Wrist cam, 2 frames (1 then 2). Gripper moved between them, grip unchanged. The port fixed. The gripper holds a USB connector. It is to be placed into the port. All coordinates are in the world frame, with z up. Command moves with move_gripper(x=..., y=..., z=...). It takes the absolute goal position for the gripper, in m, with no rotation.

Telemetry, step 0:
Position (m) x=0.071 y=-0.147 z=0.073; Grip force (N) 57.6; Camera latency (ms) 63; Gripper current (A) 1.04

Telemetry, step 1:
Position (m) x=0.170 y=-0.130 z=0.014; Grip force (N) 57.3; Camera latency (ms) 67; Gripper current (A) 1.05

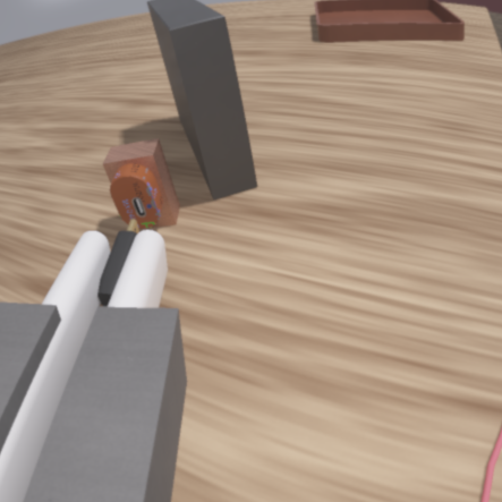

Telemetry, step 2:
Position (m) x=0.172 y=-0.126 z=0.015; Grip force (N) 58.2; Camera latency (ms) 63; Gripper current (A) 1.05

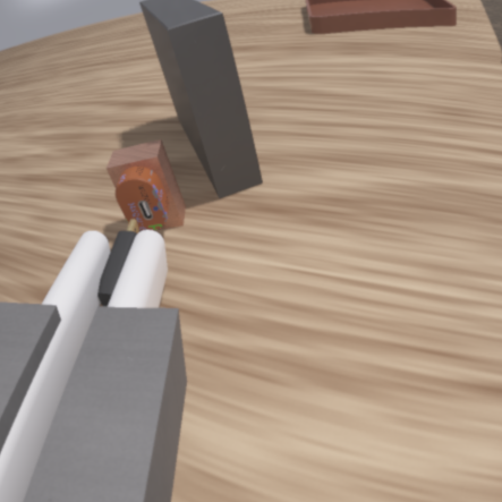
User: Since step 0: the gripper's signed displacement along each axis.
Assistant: x=0.101 y=0.021 z=-0.058
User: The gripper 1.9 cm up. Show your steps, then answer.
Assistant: Now at x=0.172 y=-0.126 z=0.015
Move by x=0.000 y=0.000 z=0.019
x: 0.172 + 0.000 = 0.172
y: -0.126 + 0.000 = -0.126
z: 0.015 + 0.019 = 0.034
=> move_gripper(x=0.172, y=-0.126, z=0.034)
